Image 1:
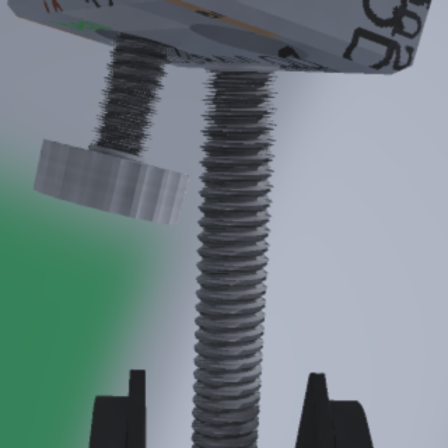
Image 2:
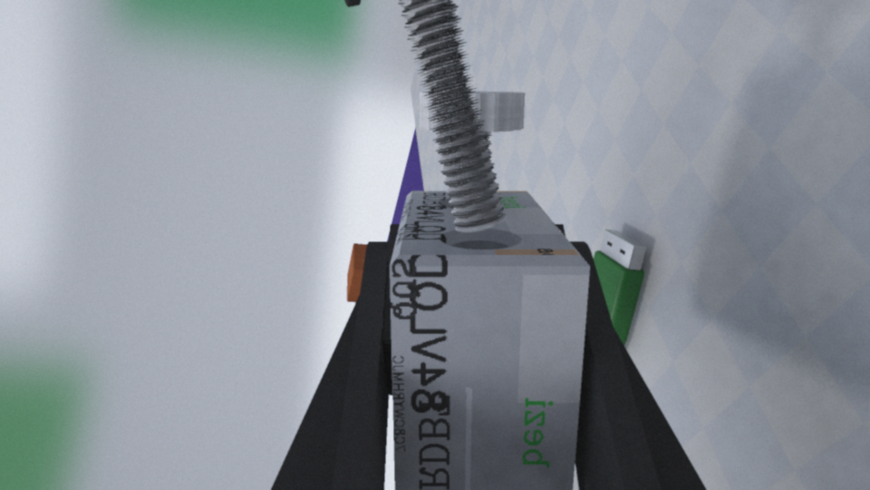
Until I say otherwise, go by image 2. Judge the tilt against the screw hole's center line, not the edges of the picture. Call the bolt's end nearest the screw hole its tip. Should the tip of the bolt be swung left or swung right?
It should be swung left.
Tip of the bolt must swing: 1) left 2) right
1
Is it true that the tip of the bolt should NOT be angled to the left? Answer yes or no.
no
